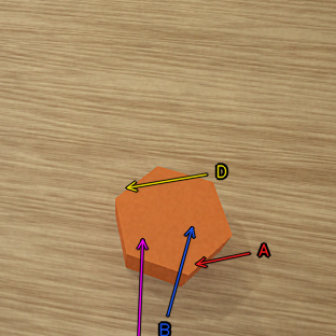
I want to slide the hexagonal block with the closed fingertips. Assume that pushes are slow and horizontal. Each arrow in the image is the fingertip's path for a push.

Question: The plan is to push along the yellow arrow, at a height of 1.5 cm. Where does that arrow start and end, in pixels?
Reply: From (206, 174) to (127, 187)

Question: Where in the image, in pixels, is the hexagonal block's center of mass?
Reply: (169, 225)

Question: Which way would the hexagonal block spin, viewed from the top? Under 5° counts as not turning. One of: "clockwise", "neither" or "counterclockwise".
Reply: counterclockwise
